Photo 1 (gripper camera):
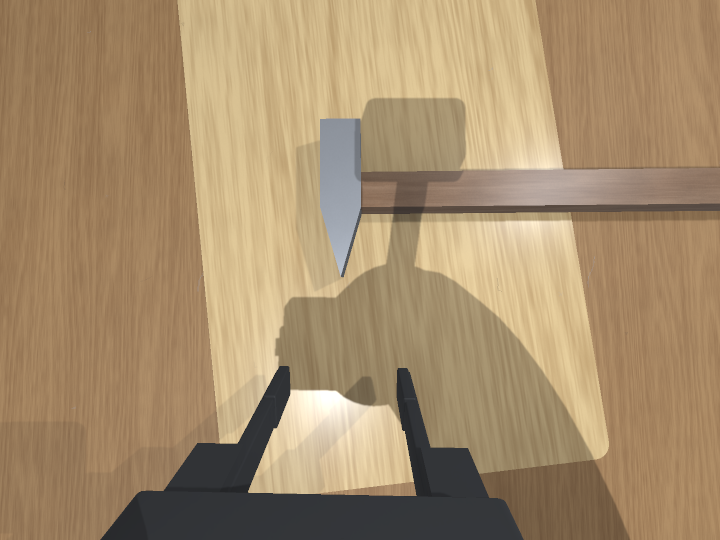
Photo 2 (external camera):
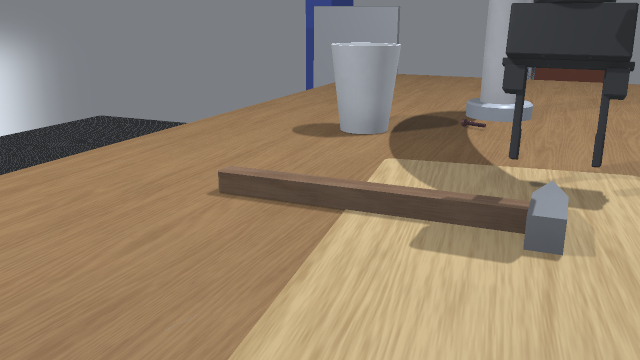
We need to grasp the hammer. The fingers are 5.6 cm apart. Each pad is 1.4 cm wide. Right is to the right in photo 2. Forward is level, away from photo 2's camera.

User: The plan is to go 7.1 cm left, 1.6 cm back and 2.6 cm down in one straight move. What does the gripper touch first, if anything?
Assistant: The table
